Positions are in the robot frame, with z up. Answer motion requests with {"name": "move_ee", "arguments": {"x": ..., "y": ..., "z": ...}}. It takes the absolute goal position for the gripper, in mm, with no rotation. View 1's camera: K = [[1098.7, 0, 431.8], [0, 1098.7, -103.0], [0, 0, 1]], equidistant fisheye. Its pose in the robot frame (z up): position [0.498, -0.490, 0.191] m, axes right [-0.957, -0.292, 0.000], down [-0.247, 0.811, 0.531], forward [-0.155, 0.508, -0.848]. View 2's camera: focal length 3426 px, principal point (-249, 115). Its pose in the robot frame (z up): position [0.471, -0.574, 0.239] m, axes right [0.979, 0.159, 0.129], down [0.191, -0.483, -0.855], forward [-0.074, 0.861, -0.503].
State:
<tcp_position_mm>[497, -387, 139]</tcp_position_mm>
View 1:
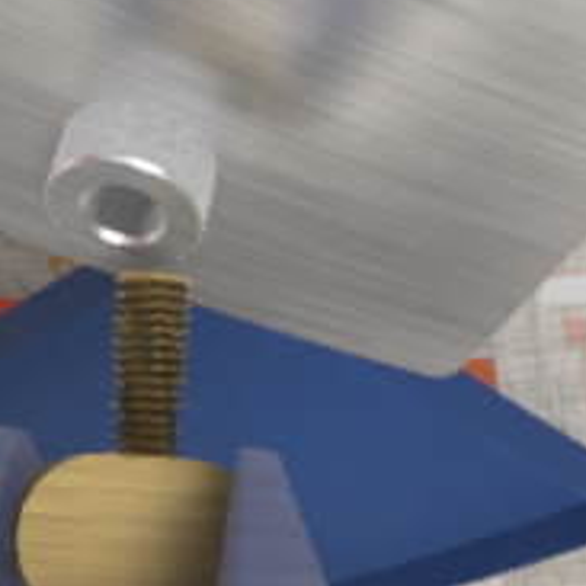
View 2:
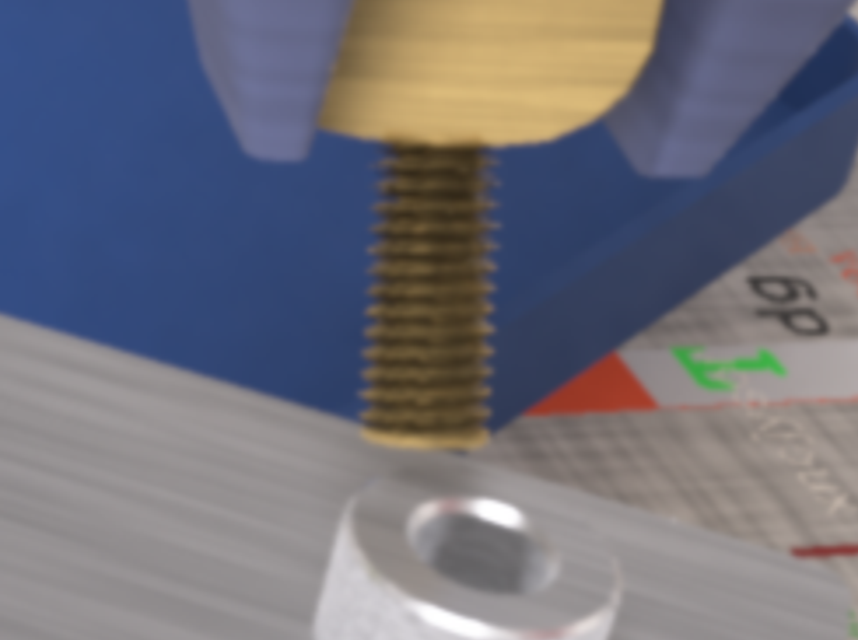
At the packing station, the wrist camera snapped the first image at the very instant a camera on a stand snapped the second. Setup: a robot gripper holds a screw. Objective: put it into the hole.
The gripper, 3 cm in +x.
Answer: {"name": "move_ee", "arguments": {"x": 527, "y": -387, "z": 139}}
